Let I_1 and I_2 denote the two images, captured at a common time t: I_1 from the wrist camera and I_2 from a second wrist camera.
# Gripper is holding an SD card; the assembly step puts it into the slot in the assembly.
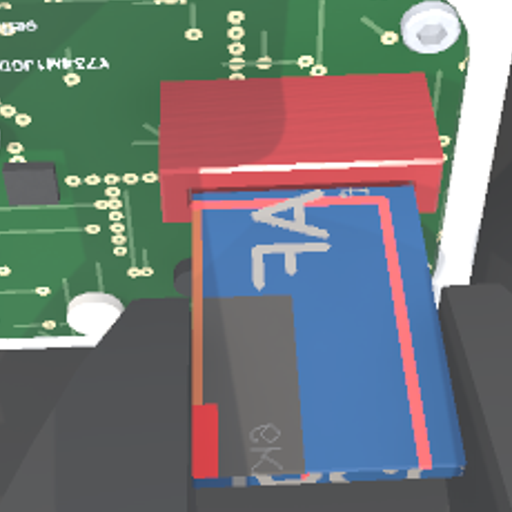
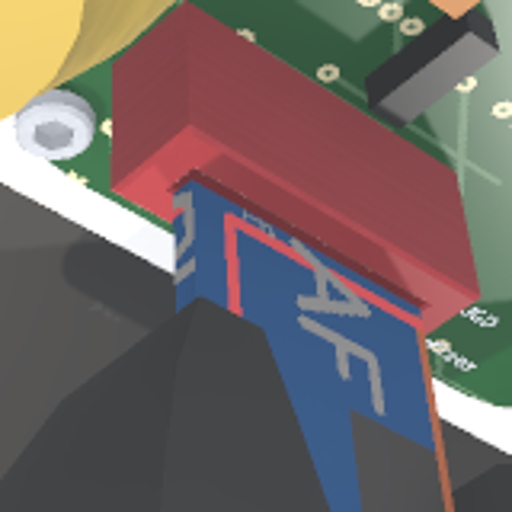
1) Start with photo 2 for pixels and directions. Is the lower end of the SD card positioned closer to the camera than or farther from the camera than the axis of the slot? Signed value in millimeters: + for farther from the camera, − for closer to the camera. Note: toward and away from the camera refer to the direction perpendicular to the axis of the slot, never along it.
0.0
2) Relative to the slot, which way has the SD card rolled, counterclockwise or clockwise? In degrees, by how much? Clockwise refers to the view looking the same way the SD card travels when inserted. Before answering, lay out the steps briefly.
Across its leading end, its midline runs from [291, 259] to [310, 245]
Matched to the slot, that would run from [291, 259] to [310, 245]
So it's rolled about 0°
Final answer: 0°
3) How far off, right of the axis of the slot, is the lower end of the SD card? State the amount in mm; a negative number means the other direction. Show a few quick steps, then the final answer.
Leading end at [301, 252], slot at [303, 249]
Gap along the axis ≈ 0.2 mm
Pushed straight in, it lands at [301, 249]
Its miss has a component of 2.7 px left
Scale that way ≈ 13.12 px/mm
Offset = 2.7 / 13.12 = 0.2 mm
Final answer: -0.2
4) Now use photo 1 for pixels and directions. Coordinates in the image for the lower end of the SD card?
[303, 194]
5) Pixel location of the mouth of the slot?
[301, 193]
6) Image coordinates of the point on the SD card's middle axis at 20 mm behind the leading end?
[318, 356]
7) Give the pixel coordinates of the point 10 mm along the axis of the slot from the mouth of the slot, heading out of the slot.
[309, 269]
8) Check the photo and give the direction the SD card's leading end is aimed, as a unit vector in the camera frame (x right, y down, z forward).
[-0.05, -0.63, 0.78]
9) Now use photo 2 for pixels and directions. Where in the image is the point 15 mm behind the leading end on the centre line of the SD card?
[318, 421]
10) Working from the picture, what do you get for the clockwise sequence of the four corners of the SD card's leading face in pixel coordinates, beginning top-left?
[172, 192], [191, 177], [420, 307], [401, 320]
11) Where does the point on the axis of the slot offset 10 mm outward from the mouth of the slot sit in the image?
[314, 358]
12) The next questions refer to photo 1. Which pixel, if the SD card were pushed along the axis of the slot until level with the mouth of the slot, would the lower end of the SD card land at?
[303, 193]
